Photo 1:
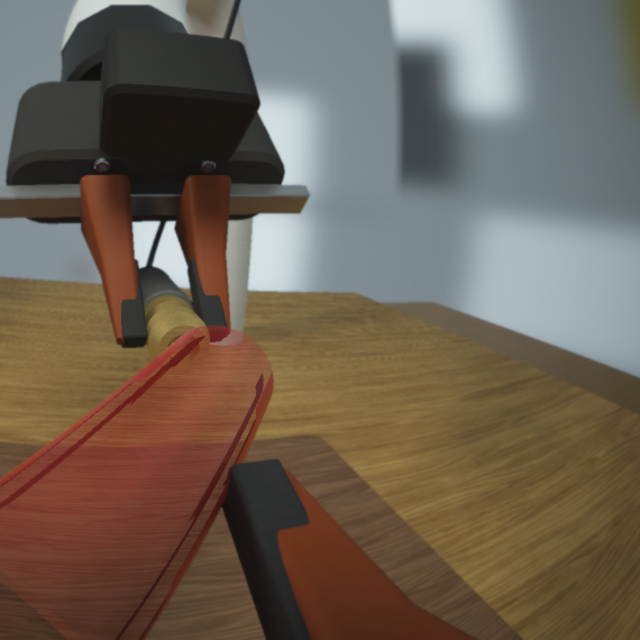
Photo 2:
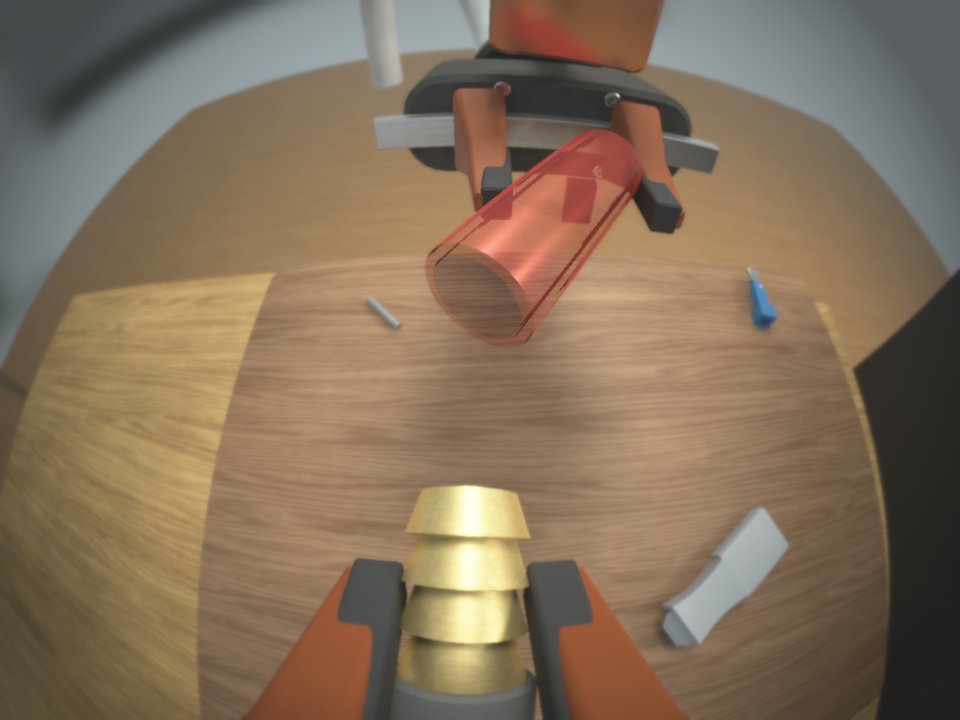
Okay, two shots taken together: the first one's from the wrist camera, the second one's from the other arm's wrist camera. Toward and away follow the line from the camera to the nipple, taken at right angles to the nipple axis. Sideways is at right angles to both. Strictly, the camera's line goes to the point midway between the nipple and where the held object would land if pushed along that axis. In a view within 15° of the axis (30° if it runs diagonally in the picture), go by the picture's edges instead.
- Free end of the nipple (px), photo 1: (183, 350)
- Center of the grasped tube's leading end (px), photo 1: (217, 378)
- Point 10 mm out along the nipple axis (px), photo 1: (192, 365)
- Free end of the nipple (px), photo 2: (469, 494)
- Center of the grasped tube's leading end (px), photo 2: (475, 299)
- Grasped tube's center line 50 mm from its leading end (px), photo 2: (597, 173)
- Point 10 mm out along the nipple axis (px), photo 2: (472, 423)
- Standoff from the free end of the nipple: 27.9 mm
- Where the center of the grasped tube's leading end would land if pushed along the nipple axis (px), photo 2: (465, 488)
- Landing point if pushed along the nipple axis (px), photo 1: (186, 331)
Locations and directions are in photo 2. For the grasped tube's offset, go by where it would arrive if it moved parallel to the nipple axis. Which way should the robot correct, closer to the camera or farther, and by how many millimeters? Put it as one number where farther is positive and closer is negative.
+4.7 mm
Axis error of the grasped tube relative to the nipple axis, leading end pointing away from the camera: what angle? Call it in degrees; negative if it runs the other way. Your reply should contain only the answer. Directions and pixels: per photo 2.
-2
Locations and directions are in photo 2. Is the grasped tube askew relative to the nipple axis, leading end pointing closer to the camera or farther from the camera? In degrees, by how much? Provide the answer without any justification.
Closer, 2°
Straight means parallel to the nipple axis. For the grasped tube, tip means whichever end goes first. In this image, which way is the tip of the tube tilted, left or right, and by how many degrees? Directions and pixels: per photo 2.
Left, 32 degrees
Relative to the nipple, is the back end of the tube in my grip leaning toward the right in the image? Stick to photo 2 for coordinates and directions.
Yes
